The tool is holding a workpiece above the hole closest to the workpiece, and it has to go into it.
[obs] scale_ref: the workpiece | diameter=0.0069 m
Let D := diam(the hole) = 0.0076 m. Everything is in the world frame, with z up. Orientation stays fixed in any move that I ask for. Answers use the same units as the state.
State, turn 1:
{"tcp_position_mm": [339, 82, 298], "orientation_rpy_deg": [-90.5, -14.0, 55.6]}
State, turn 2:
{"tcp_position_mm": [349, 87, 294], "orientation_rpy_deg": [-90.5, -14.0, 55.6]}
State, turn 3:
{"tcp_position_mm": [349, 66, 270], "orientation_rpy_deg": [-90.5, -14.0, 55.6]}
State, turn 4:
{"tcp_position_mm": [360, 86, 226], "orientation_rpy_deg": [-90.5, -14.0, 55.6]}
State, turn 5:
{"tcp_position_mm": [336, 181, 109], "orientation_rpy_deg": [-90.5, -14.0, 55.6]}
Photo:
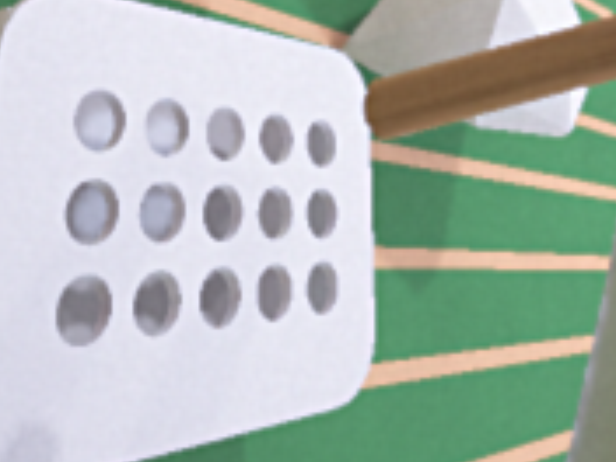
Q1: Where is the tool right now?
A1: [336, 181, 109]
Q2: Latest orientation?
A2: [-90.5, -14.0, 55.6]
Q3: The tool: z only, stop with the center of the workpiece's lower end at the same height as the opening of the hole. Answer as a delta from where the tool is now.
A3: [0, 0, -38]
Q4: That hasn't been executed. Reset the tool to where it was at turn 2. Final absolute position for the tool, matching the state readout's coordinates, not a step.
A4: [349, 87, 294]
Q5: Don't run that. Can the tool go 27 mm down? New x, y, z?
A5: [336, 181, 82]
